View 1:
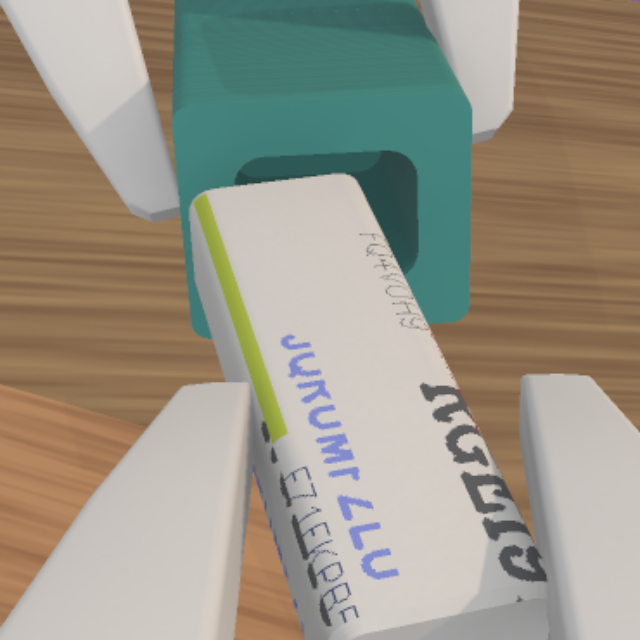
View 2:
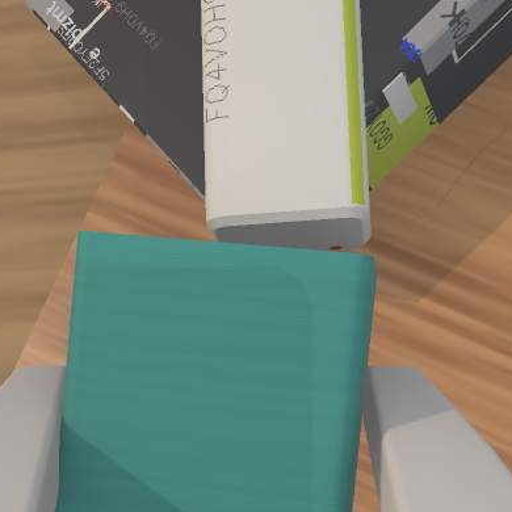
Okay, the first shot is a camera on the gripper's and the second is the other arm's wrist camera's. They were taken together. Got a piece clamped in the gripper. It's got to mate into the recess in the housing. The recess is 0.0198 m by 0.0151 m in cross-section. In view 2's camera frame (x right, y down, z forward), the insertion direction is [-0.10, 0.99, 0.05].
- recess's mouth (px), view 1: (328, 220)
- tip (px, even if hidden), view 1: (275, 231)
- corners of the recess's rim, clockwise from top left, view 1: (231, 158), (417, 148), (418, 277), (241, 289)
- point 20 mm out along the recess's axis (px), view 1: (345, 299)
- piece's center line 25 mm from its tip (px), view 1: (332, 376)
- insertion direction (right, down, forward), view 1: [-0.15, -0.51, 0.85]
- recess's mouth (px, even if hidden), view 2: (238, 254)
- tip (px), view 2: (290, 238)
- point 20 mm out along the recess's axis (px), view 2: (255, 80)
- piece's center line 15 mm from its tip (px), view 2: (286, 114)
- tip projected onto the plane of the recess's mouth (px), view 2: (288, 258)
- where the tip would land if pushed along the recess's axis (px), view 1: (274, 223)

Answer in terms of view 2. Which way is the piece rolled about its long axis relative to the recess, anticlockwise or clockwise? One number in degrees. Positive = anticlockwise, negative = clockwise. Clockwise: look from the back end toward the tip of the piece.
0

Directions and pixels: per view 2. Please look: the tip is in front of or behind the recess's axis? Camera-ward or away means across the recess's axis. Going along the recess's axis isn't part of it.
in front

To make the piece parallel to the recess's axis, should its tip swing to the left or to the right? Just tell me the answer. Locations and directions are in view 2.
left

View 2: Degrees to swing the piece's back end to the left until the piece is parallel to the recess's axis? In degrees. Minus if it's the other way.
-7

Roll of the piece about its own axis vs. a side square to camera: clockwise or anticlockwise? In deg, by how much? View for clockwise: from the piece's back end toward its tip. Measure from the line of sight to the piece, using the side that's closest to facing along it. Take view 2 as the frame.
5° clockwise

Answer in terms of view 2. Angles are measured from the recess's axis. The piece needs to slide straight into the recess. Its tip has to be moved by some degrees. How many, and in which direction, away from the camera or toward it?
12 degrees, away from the camera.

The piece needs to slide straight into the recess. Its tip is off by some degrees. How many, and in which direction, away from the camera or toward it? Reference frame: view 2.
12 degrees, toward the camera.

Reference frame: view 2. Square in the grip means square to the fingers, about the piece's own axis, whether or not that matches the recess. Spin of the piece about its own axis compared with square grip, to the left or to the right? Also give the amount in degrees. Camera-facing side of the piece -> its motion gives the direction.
3° left

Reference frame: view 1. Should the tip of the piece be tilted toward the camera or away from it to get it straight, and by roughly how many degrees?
Away from the camera, 12°
